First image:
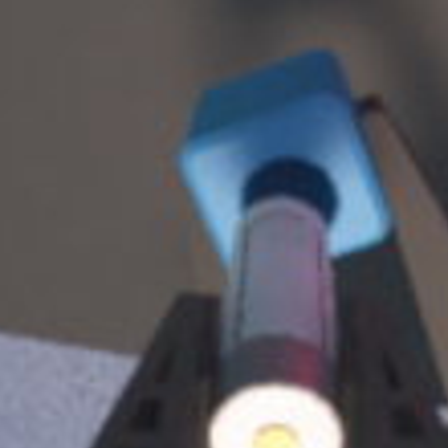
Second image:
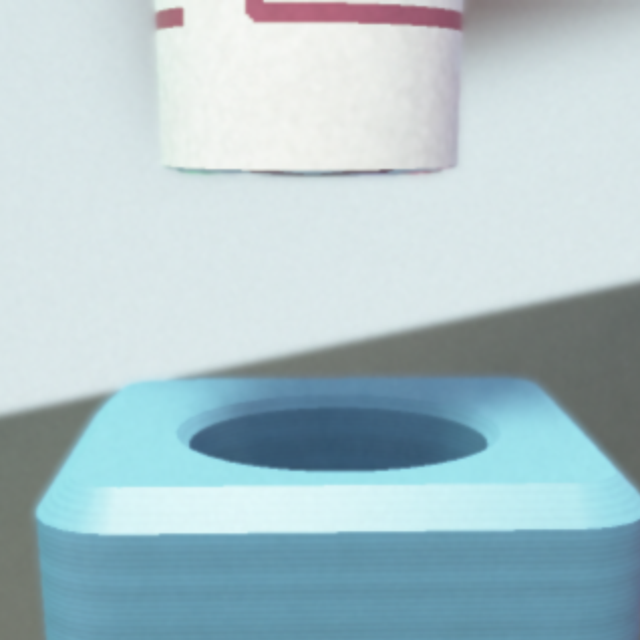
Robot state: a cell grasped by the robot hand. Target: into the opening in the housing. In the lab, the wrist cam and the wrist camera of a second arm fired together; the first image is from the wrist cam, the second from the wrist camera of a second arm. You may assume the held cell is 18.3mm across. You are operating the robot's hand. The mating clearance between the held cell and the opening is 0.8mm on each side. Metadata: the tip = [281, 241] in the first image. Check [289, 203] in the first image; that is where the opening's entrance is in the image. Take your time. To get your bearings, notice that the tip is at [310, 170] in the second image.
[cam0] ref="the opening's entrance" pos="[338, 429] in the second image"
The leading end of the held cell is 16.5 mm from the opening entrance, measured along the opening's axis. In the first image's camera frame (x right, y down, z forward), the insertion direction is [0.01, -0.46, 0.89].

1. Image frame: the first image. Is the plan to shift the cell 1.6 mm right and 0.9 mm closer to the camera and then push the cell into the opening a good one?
Yes. It's already straight, so go ahead.
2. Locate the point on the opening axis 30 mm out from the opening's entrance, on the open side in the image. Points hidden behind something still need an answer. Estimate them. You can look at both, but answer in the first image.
[289, 268]
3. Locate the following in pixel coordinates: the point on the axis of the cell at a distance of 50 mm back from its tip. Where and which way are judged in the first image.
[277, 382]
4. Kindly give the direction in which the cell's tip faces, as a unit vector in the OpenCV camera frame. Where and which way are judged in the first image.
[0.01, -0.46, 0.89]
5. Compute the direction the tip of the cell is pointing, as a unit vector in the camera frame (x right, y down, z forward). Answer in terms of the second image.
[0.00, 0.95, 0.32]
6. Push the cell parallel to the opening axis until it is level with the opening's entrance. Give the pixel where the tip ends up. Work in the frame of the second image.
[311, 430]
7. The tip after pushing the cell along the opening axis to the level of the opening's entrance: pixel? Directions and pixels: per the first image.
[281, 207]
